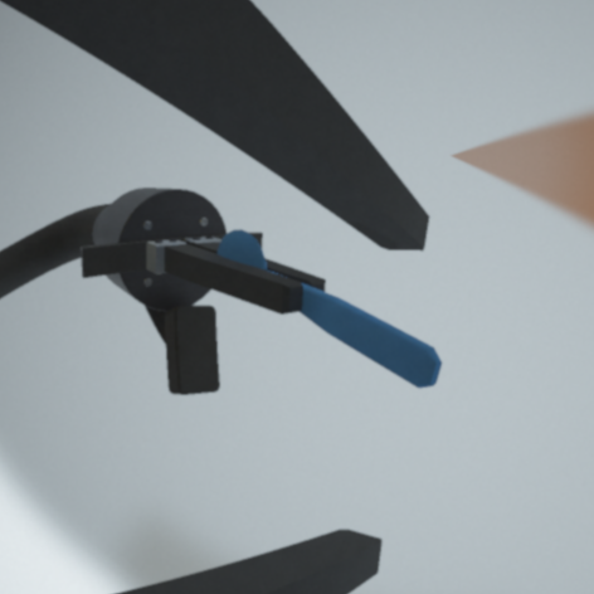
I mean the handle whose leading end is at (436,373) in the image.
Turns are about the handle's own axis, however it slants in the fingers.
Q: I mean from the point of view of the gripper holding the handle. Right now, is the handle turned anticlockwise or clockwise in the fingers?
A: anticlockwise
